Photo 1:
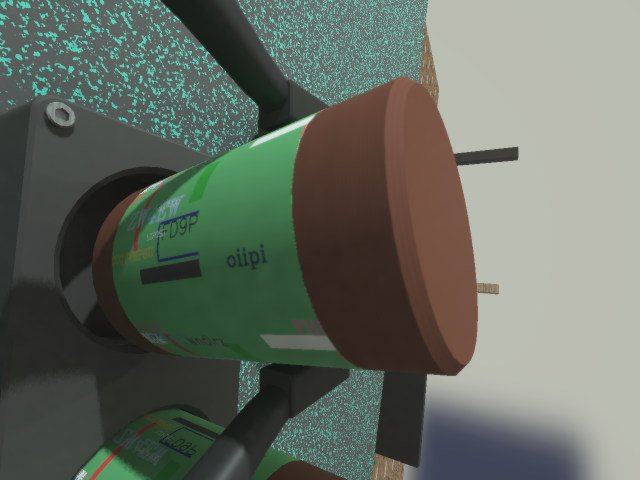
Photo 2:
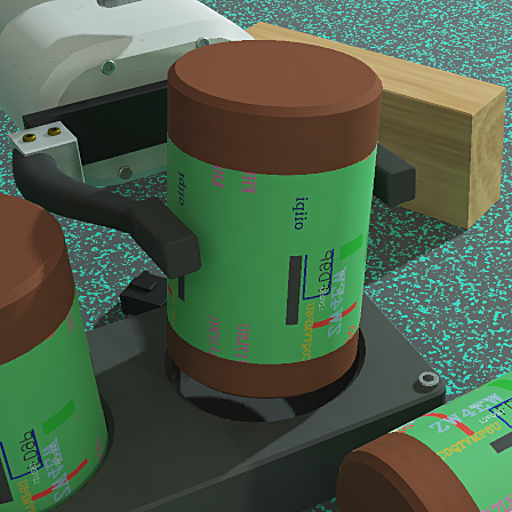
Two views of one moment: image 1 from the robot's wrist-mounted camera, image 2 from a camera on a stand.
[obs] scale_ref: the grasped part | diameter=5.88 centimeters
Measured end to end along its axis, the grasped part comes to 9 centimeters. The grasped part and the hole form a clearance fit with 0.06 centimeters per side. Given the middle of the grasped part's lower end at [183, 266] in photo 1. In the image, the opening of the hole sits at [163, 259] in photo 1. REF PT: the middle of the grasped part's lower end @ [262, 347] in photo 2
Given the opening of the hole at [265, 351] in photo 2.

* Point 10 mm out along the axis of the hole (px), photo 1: [182, 260]
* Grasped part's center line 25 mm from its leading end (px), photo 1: [232, 258]
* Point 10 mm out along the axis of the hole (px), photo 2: [263, 327]
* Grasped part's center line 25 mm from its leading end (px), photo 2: [265, 277]
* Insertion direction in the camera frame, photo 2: [0.03, 0.80, 0.60]
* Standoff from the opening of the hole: 6 mm
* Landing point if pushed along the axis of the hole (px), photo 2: [263, 361]
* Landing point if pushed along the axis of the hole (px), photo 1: [173, 266]
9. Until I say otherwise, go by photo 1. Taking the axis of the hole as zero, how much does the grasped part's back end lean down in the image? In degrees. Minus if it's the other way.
-8.9
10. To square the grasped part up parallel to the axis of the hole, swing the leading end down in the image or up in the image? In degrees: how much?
8.9 degrees up
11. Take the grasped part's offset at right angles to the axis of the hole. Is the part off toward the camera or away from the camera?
away from the camera
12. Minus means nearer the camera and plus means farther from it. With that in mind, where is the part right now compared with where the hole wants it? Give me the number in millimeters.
+4 mm
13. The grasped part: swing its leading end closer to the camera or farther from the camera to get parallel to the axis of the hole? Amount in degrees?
4.6 degrees closer
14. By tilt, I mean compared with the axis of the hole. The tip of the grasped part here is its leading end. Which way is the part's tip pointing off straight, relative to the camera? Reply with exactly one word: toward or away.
away
